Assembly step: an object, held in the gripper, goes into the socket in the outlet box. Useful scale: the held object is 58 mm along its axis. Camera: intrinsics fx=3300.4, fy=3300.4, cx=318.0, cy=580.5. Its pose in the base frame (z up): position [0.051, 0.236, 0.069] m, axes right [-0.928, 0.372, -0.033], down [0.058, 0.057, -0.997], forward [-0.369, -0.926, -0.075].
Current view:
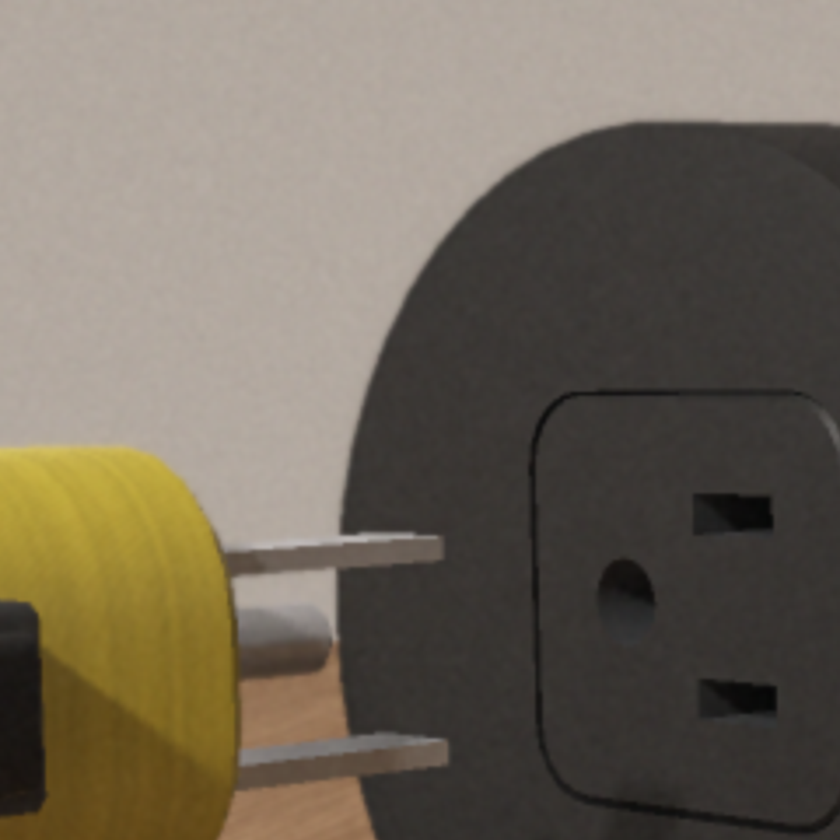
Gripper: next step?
It's lined up and straight, so guide it straight in.

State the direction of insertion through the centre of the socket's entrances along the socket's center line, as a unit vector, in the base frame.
[-0.97, -0.25, 0.00]

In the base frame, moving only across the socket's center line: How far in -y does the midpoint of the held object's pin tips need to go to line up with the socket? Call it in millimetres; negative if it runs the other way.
0

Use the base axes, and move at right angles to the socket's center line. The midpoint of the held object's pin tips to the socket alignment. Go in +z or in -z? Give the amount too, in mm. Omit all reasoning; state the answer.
0 mm

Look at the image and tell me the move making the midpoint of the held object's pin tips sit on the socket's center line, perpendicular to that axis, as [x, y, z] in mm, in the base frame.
[0.0, 0.0, 0.3]
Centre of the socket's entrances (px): (682, 606)
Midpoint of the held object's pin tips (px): (369, 642)
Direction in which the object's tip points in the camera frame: [0.80, -0.07, 0.59]
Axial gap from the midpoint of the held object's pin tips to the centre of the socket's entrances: 27 mm
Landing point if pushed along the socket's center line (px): (683, 610)
